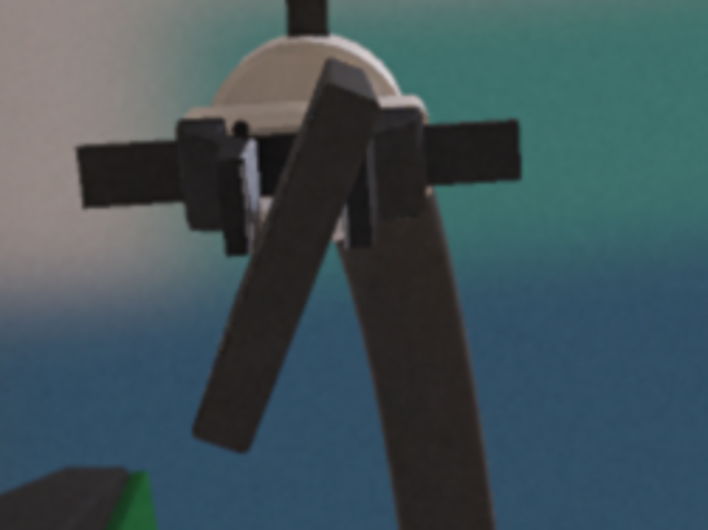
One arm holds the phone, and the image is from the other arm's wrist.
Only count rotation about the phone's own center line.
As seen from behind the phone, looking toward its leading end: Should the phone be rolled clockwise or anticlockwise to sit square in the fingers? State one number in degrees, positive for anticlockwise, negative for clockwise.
-25.1
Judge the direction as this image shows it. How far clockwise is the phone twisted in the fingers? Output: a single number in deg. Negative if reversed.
25.1
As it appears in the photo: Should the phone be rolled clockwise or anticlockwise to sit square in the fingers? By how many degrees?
Anticlockwise, 25.1°
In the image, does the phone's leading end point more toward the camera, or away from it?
Toward
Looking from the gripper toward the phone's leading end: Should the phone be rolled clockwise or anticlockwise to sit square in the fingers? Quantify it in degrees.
Clockwise, 25.1°
